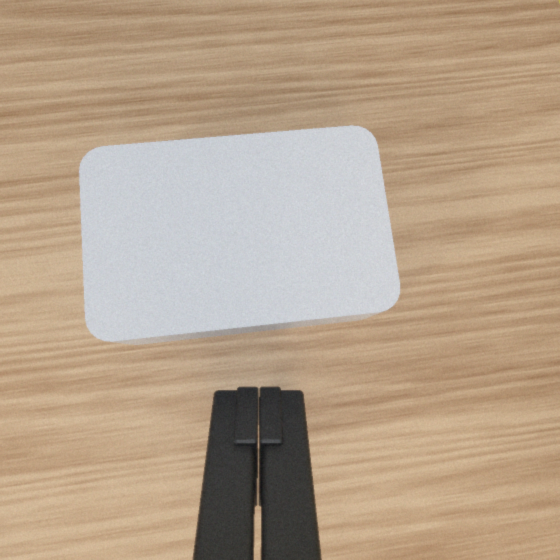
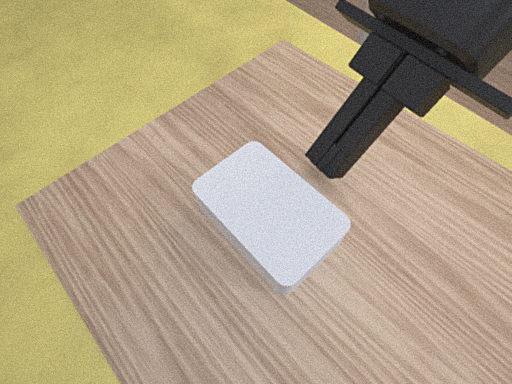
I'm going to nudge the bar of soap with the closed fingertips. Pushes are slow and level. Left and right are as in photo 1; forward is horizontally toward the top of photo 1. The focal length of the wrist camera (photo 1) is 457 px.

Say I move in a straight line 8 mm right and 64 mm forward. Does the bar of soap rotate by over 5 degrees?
Yes.
